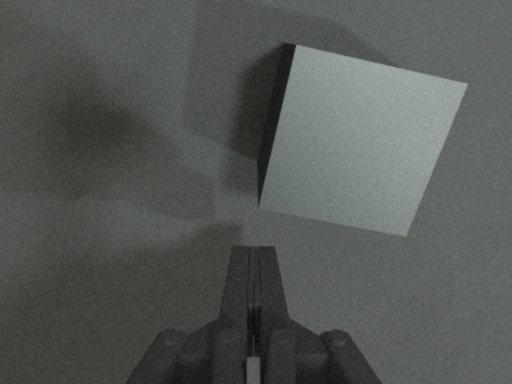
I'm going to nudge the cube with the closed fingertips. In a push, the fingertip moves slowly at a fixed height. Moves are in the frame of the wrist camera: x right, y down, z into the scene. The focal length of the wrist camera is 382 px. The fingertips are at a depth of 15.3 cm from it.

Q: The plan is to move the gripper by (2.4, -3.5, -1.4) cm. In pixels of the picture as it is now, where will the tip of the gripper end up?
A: (319, 182)

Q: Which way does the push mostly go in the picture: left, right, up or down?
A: up

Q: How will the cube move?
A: It slides along with almost no turn.
